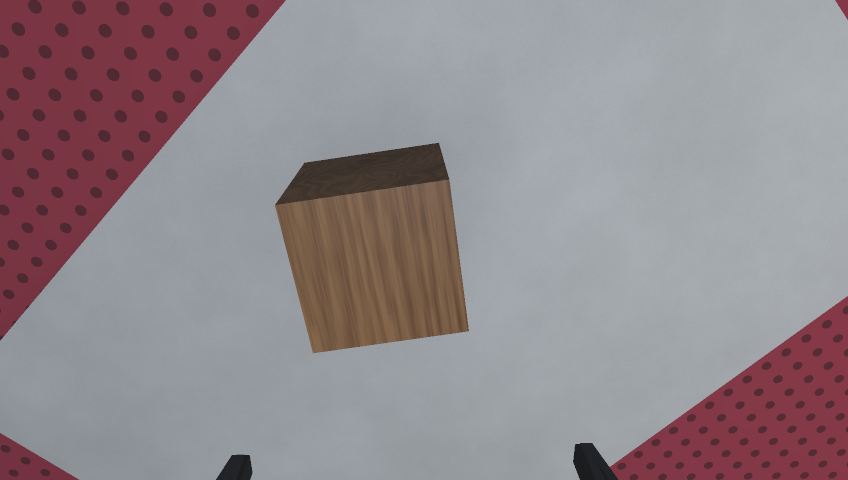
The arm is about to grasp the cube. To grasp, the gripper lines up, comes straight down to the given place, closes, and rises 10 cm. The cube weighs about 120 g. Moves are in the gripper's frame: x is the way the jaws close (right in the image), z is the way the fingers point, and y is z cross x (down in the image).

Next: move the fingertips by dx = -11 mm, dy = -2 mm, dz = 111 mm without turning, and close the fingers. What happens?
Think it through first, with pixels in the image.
Open fingertips: [297, 245] and [466, 241]
Their height above the table: 34 mm
Way in: clear.
The fingers overlap it by 25 mm from their tips.
Width at the pads: 58 mm
Once gripped, the pads press on it about 5° from head-on.
Weight: about 120 g
Center of mass: [380, 240], 3 mm horizontally from the middle of where it's gripped
The pads can hold that.
Answer: It's held firmly, and lifts cleanly.

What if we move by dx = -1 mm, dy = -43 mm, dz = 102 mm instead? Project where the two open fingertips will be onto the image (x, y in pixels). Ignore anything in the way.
[309, 145] and [499, 142]

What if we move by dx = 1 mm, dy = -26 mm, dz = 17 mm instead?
[262, 311] and [567, 303]

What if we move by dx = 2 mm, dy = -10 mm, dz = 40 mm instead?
[293, 321] and [542, 314]

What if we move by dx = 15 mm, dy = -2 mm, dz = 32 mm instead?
[340, 362] and [595, 355]

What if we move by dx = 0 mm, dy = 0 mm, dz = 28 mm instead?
[280, 379] and [542, 372]

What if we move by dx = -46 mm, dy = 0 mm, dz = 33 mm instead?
[104, 373] and [362, 365]

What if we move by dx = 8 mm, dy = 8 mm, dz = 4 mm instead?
[300, 479] and [603, 468]
